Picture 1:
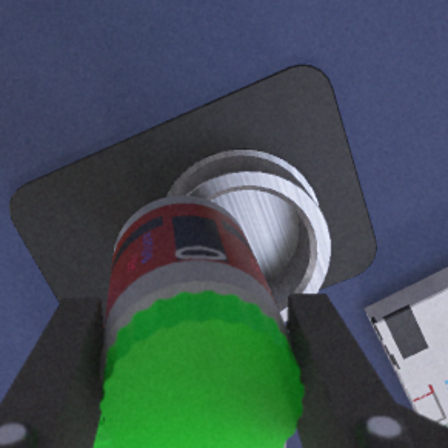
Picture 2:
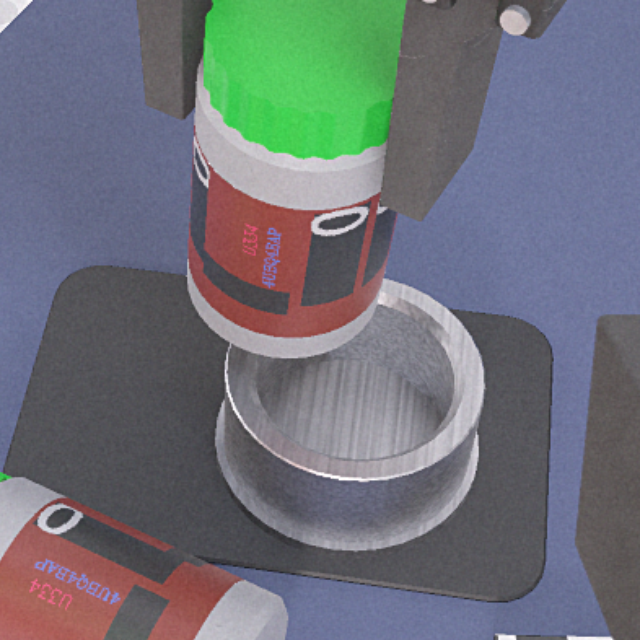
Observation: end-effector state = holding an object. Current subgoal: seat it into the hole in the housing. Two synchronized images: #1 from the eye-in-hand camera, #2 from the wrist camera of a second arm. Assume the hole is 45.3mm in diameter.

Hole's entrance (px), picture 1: (245, 257)
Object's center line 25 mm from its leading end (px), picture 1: (186, 294)
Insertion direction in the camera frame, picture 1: [-0.02, -0.45, 0.89]
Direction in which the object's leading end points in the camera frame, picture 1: [-0.09, -0.48, 0.87]
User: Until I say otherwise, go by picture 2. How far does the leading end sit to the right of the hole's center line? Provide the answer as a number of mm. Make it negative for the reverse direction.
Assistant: -18.0
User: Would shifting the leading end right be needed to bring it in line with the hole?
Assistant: Yes
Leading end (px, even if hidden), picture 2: (283, 283)
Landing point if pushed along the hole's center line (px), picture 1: (182, 246)
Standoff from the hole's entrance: 13.0 mm
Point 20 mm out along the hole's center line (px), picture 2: (362, 314)
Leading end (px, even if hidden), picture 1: (181, 260)
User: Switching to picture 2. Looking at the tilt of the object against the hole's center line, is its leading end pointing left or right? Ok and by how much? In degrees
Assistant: 3 degrees left
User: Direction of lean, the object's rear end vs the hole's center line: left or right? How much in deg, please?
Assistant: 3 degrees right
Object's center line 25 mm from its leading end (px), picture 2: (292, 212)
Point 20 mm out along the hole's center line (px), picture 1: (251, 279)
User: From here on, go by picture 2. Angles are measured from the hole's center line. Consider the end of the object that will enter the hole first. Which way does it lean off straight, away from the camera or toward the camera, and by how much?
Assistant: Away from the camera, 4°
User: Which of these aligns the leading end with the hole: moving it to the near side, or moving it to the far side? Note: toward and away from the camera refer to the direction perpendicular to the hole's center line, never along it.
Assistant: Near side
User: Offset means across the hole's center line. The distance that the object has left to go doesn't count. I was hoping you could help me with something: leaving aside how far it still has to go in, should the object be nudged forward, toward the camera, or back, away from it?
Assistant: forward
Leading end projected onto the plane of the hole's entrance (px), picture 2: (280, 320)
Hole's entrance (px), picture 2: (355, 371)
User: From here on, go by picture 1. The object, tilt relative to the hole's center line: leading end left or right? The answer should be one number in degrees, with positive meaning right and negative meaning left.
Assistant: -4
